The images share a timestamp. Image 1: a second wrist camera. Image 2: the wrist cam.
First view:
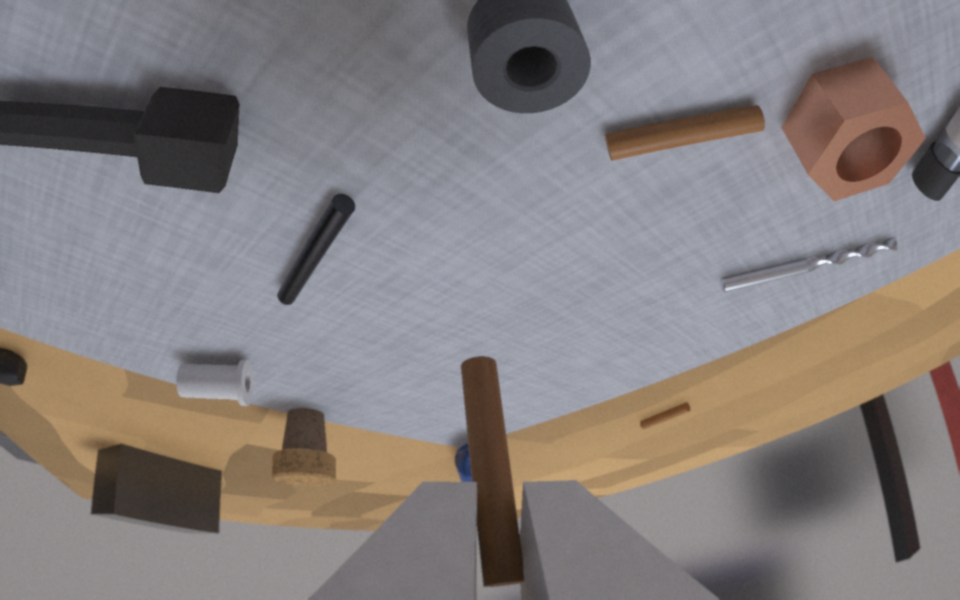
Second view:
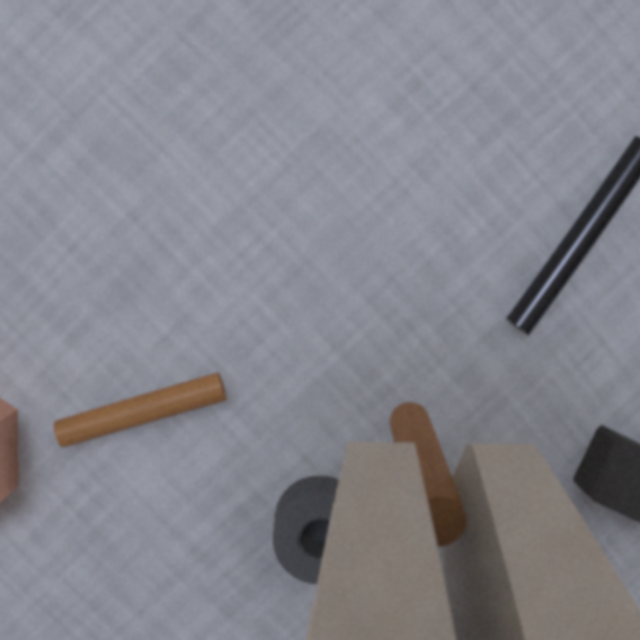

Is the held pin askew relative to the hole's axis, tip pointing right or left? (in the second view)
Right
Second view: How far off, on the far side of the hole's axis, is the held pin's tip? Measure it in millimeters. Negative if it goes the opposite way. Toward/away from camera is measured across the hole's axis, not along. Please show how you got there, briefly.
The second view: tip at [409, 421], hole at [320, 540]
The first view: tip at [478, 365], hole at [532, 69]
Let g be the gap along the axis, d the offset away from the second view's camera, and s the offset to the right in the second view
s ≈ 16.9 mm
In the second view it looks -14.3 mm out along the axis: 0.34 g + 0.93 d - 0.16 s = -14.3
In the first view it looks 37.9 mm out along the axis: 0.6 g - 0.8 d + 0.01 s = 37.9
Solving: g = 31.1 mm, d = -23.8 mm
So: -23.8
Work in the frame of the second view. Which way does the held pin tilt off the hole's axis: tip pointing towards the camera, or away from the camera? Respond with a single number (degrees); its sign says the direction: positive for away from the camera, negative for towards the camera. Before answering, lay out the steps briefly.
If it were straight, the held pin would be seen about 14° from end-on
It's seen about 19° from end-on
Its tail end leans 19 - 14 = 5° away from the camera, so its tip points towards the camera
So: -5
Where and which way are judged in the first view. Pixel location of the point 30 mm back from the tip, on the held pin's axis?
[503, 574]
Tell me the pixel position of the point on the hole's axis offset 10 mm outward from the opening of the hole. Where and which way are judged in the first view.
[543, 114]
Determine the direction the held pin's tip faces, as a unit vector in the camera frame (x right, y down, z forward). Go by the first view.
[-0.10, -0.81, 0.58]
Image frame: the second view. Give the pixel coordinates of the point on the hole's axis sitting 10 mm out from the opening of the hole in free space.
[322, 560]
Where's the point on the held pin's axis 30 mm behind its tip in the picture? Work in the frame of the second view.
[438, 516]
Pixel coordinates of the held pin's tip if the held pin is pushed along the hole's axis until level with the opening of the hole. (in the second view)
[385, 382]
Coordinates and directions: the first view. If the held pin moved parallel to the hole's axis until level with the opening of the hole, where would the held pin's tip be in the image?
[465, 199]
